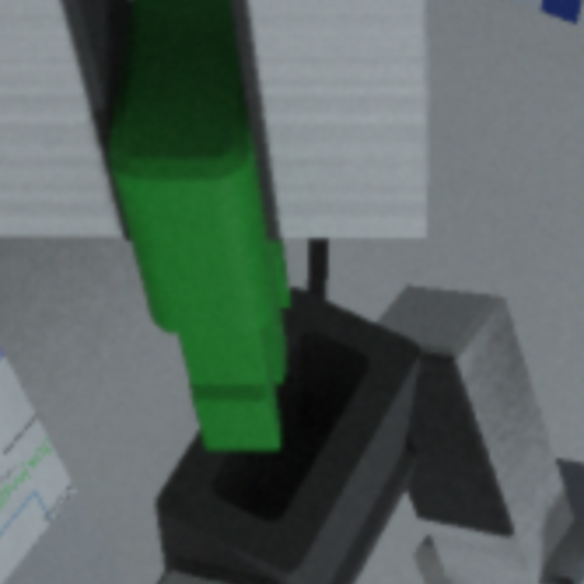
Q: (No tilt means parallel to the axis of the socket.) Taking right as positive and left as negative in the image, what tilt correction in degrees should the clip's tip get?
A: -6°
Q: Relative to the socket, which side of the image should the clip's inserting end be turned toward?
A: Left
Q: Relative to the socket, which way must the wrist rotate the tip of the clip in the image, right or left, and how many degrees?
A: Left, 6 degrees
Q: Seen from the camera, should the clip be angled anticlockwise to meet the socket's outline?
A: No
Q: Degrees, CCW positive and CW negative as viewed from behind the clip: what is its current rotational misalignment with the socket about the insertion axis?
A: 25°
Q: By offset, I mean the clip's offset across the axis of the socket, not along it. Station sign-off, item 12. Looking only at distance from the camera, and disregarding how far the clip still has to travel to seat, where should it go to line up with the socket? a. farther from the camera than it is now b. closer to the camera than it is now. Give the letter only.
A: b
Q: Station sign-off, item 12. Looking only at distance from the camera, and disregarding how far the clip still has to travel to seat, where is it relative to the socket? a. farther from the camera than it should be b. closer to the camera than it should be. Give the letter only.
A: a
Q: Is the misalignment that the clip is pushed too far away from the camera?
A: Yes
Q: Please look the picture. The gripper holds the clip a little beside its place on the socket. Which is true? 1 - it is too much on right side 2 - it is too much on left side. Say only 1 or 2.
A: 2
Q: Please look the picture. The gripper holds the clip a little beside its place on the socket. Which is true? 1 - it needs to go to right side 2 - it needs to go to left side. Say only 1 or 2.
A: 1
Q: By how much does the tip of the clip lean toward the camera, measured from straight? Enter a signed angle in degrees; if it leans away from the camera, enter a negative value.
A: 5°
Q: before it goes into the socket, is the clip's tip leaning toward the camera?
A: yes
